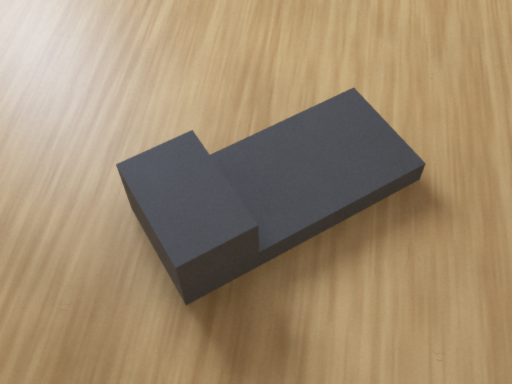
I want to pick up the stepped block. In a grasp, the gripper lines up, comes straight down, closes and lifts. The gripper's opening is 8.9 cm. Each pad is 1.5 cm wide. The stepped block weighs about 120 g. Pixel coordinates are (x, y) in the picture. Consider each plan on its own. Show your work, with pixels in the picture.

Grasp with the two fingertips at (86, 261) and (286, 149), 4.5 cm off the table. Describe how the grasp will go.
Way in: clear.
Between the pads: nothing. They close 1.0 cm short of it.
Answer: The fingers miss it, and close on air.

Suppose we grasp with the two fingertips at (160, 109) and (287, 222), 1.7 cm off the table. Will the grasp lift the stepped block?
Way in: clear.
The fingers overlap it by 1.8 cm from their tips.
They meet a corner or a slope.
That's too steep for friction to hold.
Answer: No.

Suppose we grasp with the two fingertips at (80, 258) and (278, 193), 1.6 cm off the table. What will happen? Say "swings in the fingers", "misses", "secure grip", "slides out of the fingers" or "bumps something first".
Way in: clear.
The fingers overlap it by 2.0 cm from their tips.
Width at the pads: 3.8 cm
Once gripped, the pads press on it about 10° from head-on.
Weight: about 120 g
Center of mass: (249, 193), 3.0 cm horizontally from the middle of where it's gripped
The pads can hold that.
Answer: secure grip
